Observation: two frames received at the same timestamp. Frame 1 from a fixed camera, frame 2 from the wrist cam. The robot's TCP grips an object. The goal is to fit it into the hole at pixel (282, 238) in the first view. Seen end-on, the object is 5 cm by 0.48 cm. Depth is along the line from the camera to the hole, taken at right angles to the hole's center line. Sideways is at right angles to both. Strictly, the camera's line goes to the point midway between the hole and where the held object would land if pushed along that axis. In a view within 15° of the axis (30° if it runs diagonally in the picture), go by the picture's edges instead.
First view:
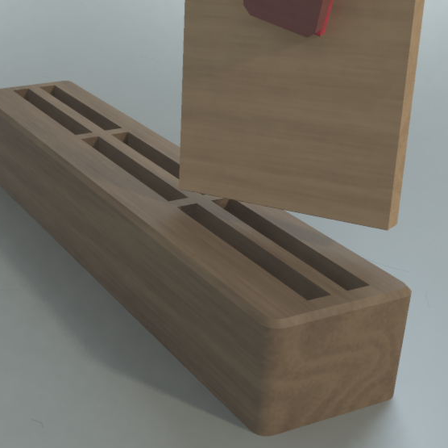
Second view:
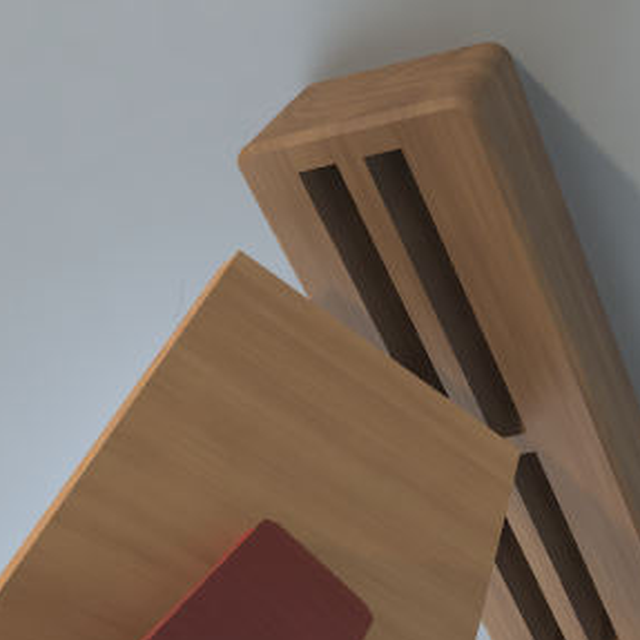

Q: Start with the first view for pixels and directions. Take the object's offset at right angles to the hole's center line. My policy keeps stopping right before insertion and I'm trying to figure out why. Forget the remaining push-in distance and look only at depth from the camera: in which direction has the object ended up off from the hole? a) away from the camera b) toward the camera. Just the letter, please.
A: a
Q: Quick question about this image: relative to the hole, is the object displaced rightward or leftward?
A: It's displaced leftward.
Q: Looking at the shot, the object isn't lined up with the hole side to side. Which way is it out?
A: Left
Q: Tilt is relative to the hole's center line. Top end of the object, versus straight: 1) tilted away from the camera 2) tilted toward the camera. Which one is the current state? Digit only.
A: 1
